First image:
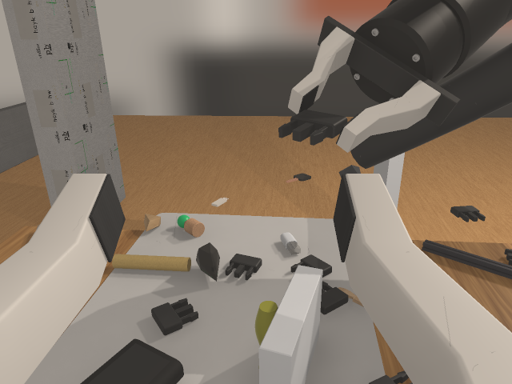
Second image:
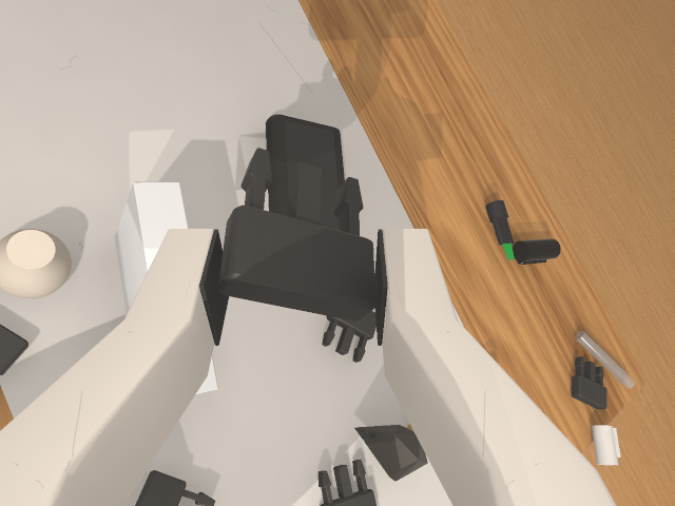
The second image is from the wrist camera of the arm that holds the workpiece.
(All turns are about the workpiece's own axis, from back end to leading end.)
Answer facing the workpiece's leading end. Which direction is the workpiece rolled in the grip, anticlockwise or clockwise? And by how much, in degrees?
anticlockwise, 26.5°
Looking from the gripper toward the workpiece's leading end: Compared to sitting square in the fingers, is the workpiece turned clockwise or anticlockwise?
clockwise
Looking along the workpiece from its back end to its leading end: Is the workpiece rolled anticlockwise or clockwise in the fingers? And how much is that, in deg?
clockwise, 26.5°
